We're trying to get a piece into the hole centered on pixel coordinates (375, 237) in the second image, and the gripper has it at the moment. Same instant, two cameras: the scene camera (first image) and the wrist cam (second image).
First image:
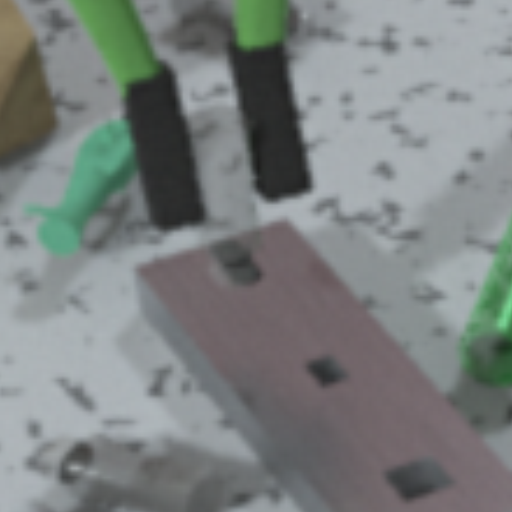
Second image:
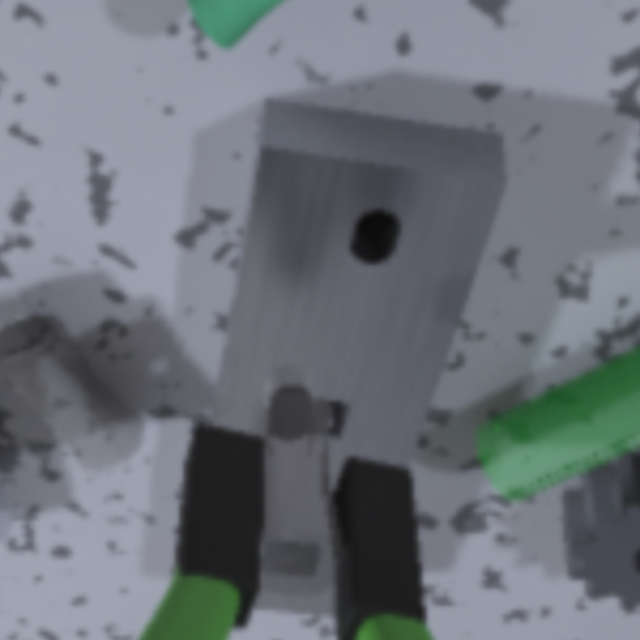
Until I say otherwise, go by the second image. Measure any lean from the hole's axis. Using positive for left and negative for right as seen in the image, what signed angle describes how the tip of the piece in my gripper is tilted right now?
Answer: 5°

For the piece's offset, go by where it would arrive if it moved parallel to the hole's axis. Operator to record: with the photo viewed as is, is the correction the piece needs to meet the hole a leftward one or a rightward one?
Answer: Rightward

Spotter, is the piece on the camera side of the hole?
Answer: No

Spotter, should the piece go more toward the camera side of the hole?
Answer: Yes

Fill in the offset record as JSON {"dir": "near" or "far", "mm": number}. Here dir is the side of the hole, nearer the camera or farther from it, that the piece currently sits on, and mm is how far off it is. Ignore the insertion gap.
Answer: {"dir": "far", "mm": 15}

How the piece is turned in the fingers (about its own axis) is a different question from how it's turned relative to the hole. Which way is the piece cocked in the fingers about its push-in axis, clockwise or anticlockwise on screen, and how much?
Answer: anticlockwise, 8°

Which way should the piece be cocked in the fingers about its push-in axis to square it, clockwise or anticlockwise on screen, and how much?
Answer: clockwise, 8°

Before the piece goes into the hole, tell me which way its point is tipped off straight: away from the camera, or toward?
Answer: Away

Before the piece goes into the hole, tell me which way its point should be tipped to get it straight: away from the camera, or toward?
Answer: Toward
